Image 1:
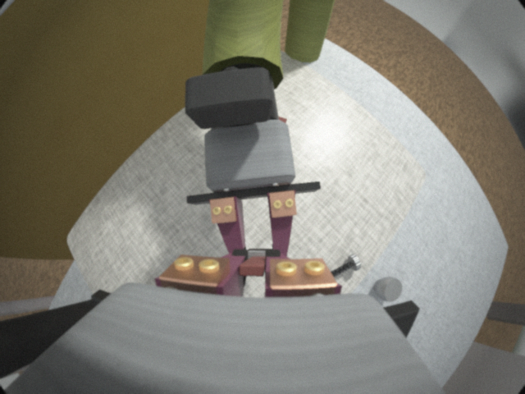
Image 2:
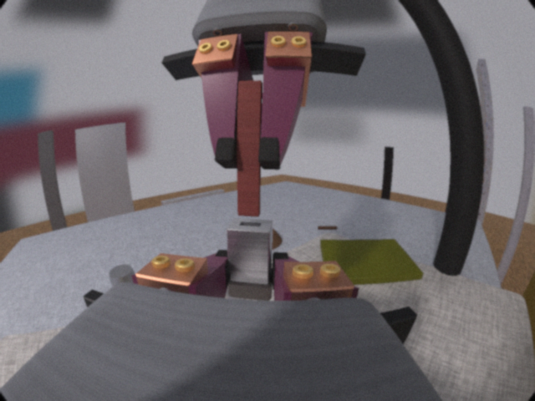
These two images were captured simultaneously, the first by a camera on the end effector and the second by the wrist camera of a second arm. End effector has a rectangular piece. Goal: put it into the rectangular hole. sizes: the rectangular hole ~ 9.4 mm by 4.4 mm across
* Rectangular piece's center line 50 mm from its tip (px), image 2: (250, 93)
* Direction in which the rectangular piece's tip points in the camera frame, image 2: [-0.02, 0.96, 0.27]
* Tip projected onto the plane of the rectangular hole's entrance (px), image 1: (259, 259)
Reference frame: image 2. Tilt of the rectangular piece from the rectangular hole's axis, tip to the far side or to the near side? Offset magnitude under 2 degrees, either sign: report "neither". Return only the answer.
neither
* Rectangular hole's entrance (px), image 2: (250, 224)
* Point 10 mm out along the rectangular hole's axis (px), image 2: (250, 202)
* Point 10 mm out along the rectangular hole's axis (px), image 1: (258, 264)
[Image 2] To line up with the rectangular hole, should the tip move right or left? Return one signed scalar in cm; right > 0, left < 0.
0.05
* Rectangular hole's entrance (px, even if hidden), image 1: (259, 262)
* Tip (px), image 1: (258, 259)
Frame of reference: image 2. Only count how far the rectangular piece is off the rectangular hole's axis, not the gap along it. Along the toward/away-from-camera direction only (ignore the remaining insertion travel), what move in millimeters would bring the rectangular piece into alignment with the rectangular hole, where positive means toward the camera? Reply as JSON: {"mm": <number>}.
{"mm": -2.4}
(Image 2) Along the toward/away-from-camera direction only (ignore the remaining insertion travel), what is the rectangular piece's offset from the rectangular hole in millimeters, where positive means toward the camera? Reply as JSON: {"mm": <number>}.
{"mm": 2.4}
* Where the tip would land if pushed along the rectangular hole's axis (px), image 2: (249, 226)
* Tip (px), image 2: (249, 215)
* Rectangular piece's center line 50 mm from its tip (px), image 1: (252, 269)
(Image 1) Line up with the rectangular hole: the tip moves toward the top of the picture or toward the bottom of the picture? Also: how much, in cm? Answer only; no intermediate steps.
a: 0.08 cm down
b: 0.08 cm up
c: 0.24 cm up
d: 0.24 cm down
d
